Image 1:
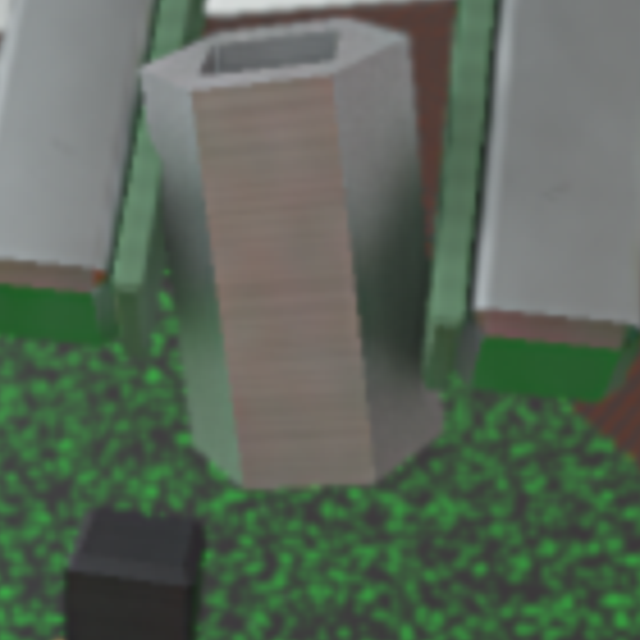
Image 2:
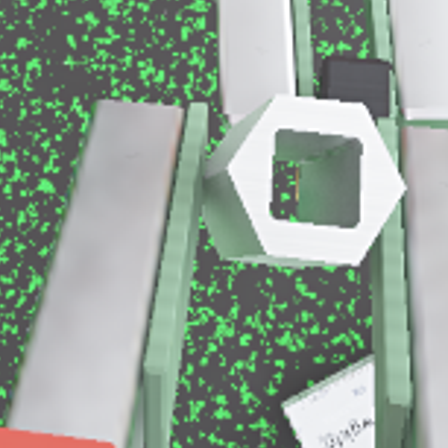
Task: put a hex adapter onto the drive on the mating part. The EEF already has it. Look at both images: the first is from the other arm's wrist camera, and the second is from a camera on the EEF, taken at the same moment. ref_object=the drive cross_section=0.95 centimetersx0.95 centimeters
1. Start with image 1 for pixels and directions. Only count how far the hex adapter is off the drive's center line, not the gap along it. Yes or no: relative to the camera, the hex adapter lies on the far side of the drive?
Yes

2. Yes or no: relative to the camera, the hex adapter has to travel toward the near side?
Yes

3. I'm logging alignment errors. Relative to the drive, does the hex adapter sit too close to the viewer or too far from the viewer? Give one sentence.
It sits too far from the viewer.

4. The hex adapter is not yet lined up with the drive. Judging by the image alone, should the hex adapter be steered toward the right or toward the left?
Toward the left

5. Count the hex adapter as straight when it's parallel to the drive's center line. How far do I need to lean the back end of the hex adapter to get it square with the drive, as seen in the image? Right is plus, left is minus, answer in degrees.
12°
